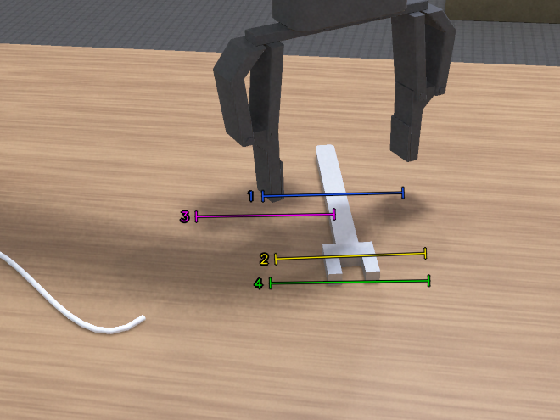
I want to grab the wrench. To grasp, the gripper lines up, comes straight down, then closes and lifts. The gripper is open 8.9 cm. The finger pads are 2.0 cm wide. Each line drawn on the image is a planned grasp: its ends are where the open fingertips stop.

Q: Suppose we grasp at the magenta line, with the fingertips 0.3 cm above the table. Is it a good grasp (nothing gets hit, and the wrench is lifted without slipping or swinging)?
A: No
